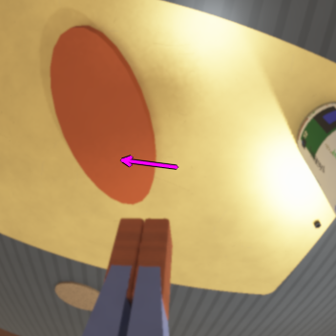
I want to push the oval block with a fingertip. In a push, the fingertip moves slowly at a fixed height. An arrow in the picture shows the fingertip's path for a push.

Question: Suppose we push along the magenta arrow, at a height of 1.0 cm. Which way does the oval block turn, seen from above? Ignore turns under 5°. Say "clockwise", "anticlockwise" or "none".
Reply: clockwise
